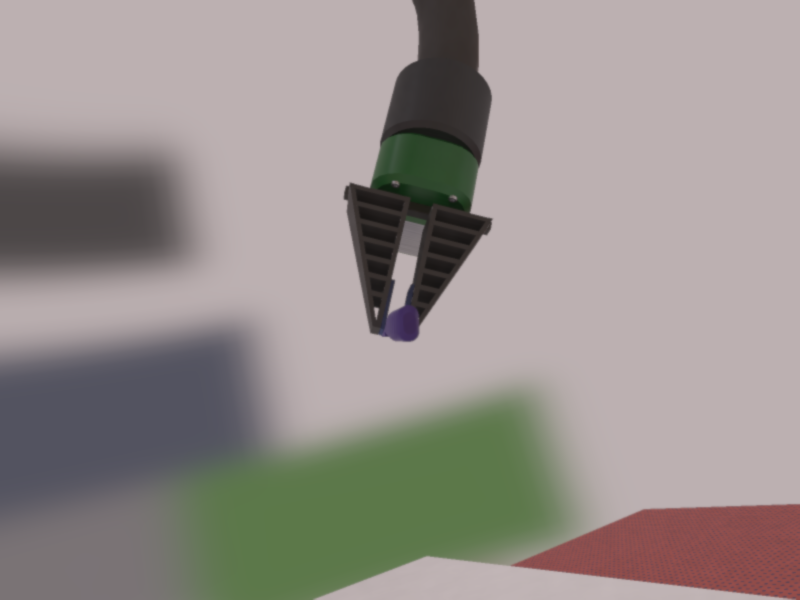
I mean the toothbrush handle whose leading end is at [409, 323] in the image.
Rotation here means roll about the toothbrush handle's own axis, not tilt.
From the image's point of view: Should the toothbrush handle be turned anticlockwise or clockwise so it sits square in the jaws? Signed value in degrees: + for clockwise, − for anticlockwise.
17
